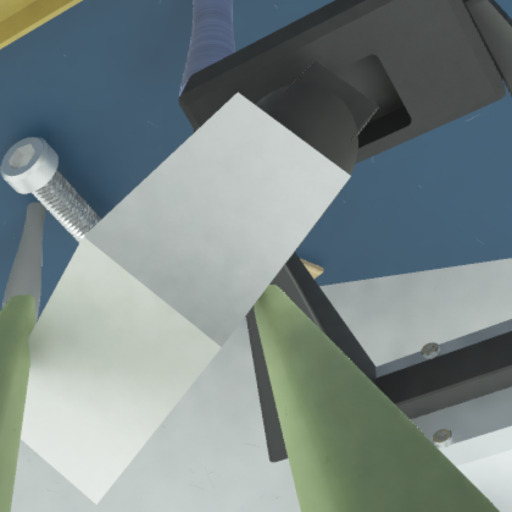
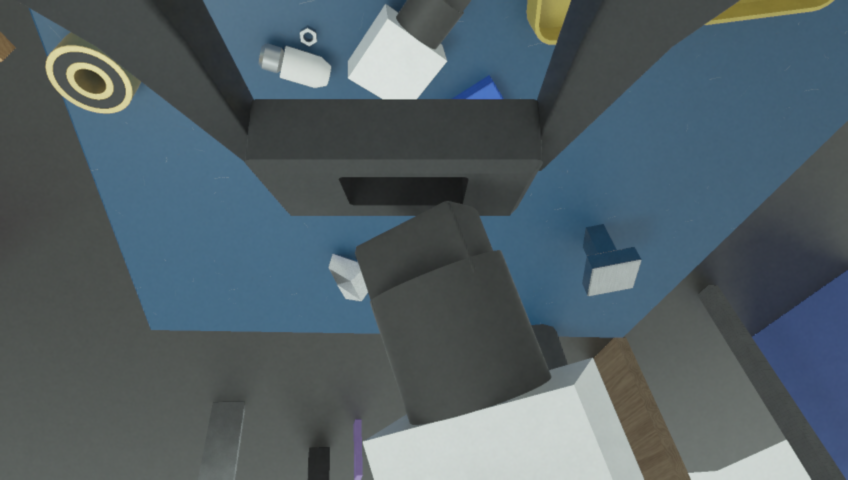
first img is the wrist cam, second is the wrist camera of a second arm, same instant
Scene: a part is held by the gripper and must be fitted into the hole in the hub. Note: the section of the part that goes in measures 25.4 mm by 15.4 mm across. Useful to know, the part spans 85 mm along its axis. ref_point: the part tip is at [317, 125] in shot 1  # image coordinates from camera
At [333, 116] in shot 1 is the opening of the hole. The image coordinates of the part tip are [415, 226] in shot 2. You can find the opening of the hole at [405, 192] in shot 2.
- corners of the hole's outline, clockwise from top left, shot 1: [256, 110], [375, 51], [414, 123], [295, 177]
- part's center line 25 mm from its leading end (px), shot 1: [266, 183]
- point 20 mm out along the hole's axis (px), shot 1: [330, 153]
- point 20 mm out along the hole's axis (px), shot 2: [403, 279]
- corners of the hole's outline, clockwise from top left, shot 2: [337, 176], [469, 176], [462, 205], [350, 205]
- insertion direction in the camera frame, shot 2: [0.00, -0.96, 0.27]
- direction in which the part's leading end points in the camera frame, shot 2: [-0.34, -0.92, 0.20]
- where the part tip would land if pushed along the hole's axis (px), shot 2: [415, 195]
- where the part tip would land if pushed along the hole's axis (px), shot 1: [319, 112]
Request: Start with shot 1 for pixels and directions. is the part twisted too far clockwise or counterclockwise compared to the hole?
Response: counterclockwise
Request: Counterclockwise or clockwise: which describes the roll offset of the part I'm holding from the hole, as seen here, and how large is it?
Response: Counterclockwise, 30°.
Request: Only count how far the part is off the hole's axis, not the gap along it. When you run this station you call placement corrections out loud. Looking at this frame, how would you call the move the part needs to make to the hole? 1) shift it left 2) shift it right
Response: 2
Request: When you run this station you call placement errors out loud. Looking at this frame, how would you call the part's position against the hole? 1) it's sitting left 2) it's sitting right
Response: 1
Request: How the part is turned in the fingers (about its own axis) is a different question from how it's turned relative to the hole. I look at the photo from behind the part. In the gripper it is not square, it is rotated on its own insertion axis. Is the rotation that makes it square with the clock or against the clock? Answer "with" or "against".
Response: against
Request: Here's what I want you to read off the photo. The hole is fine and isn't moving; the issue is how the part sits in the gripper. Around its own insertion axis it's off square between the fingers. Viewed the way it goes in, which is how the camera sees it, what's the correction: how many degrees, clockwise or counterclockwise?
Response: 28 degrees counterclockwise
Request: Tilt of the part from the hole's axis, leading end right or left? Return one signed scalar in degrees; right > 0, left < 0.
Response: 18
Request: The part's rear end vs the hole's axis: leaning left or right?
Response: left
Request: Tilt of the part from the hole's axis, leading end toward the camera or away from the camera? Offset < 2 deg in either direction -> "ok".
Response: toward
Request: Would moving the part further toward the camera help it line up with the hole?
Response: No
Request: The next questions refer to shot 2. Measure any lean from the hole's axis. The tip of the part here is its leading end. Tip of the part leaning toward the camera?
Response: Yes
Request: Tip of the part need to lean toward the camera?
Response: No
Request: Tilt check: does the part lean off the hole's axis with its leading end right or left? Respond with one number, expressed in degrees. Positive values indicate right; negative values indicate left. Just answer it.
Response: -20
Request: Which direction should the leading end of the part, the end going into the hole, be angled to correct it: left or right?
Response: right
